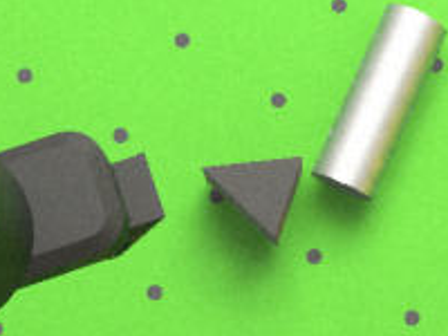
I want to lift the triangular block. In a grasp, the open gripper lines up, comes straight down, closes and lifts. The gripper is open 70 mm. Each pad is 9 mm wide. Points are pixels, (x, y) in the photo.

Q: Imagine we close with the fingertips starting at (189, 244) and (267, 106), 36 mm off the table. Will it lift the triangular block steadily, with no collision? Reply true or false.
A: true
